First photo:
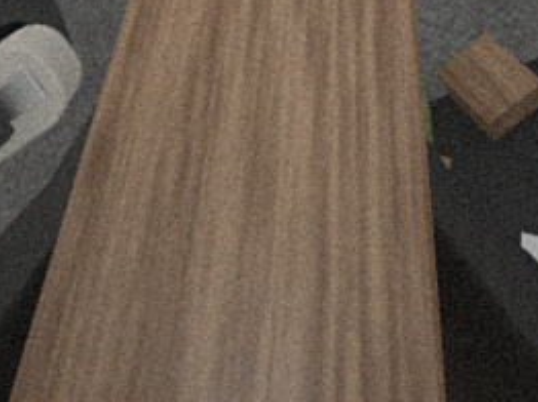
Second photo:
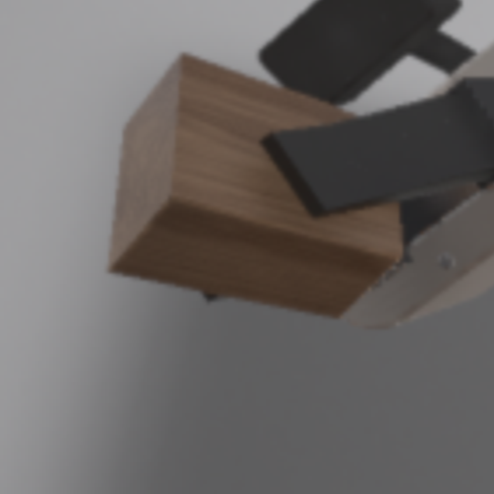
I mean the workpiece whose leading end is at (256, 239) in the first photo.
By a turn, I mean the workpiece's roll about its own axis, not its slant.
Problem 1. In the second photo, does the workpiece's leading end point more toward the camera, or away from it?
toward

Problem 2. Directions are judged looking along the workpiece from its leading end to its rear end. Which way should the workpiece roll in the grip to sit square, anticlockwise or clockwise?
clockwise

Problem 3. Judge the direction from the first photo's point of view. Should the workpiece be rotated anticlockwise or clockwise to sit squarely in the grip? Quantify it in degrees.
anticlockwise, 8°

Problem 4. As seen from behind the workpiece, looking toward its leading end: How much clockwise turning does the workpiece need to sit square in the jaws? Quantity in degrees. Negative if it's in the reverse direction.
-8
